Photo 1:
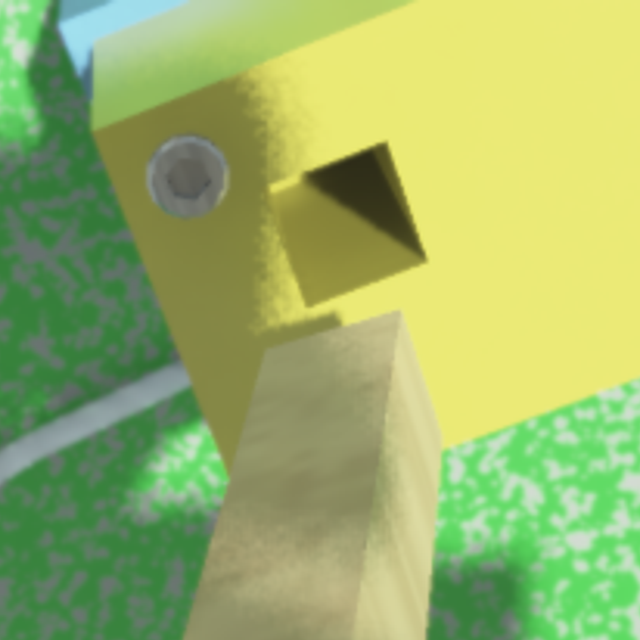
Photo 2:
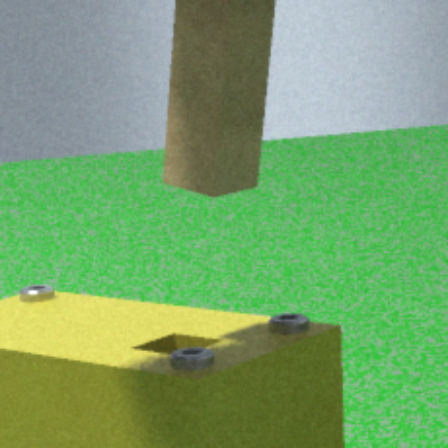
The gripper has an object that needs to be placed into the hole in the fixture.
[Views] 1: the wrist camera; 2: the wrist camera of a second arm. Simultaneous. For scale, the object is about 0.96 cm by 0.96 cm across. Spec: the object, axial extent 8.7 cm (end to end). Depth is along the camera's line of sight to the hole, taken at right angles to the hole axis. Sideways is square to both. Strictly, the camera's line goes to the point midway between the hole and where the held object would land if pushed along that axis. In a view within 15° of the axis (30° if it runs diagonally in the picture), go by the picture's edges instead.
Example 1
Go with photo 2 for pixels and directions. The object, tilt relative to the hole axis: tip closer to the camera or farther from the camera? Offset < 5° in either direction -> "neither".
Farther
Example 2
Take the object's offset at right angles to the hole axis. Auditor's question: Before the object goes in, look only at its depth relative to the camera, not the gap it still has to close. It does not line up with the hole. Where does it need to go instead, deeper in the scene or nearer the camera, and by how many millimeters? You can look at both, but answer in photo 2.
Nearer the camera, 1.8 mm
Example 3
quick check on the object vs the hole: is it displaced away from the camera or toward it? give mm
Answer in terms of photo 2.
away from the camera, 1.8 mm
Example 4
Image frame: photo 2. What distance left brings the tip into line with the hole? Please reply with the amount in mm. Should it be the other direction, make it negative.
+6.1
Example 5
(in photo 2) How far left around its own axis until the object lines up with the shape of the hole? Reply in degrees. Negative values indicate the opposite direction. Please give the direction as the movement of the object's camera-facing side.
-1
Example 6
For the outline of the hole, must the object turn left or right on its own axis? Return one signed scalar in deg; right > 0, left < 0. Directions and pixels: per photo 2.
+1
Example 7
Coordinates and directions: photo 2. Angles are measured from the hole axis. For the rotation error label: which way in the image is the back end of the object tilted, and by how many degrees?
Right, 8°
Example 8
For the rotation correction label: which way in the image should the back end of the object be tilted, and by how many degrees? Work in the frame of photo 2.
Left, 8°
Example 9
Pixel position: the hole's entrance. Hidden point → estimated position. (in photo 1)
(345, 225)
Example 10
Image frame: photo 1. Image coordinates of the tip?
(354, 393)
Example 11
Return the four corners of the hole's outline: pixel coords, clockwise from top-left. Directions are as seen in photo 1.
(261, 188), (387, 139), (428, 262), (305, 309)
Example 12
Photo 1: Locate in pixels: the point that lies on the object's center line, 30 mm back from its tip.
(320, 581)
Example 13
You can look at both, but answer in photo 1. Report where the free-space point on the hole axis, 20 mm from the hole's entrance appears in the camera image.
(373, 294)
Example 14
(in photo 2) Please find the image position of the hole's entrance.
(177, 344)
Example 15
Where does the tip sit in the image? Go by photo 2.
(210, 185)
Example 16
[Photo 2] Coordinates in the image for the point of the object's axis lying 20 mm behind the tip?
(222, 40)
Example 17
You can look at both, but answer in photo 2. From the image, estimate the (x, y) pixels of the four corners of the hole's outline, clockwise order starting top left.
(129, 348), (173, 333), (225, 340), (181, 355)
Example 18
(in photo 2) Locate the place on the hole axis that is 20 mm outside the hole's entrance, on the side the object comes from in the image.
(168, 207)
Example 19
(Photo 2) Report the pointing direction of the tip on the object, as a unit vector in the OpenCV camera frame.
[-0.04, 0.89, 0.45]
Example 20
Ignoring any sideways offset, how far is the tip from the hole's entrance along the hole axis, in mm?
22.4 mm
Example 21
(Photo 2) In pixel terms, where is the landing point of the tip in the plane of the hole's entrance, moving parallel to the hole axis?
(218, 338)
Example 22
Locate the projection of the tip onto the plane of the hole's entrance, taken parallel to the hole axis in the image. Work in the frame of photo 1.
(326, 306)
